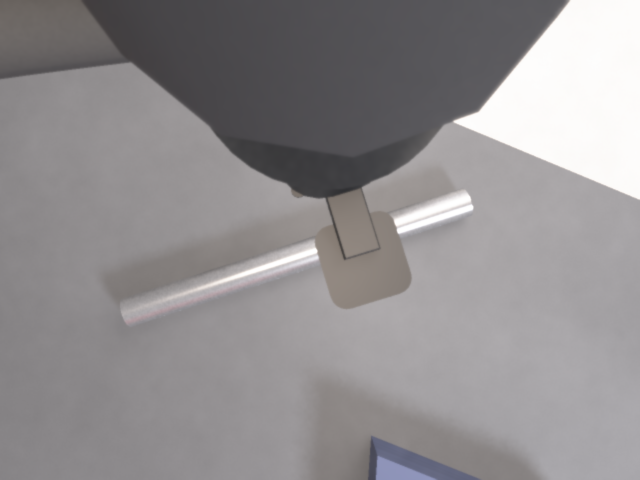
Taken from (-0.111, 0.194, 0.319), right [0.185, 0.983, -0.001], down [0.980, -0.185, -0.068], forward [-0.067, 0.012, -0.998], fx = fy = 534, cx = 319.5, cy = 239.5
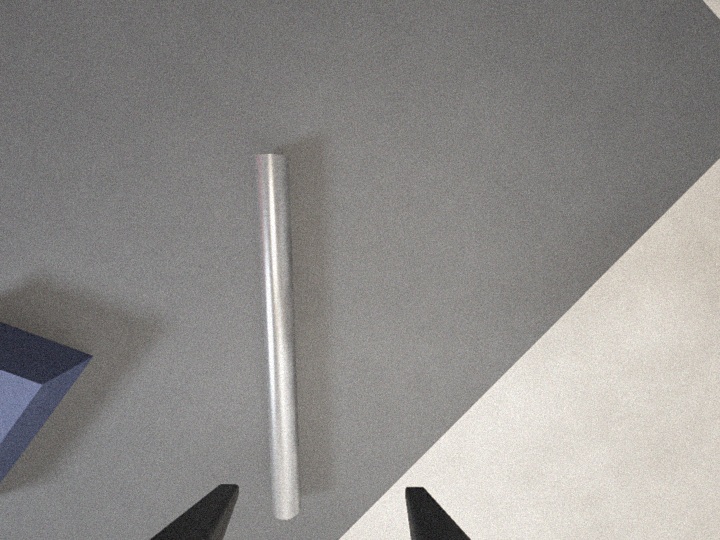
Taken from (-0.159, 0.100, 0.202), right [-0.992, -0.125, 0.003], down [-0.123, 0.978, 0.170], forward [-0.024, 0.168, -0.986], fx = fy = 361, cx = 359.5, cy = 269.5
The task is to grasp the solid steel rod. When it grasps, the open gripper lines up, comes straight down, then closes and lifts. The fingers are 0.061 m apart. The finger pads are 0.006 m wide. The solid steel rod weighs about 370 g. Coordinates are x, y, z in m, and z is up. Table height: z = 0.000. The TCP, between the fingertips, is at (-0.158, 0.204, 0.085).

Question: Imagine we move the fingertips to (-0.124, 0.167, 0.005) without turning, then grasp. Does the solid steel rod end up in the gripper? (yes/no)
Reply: yes

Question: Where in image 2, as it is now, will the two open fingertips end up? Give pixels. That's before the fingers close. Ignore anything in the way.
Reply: (229, 317) and (337, 318)
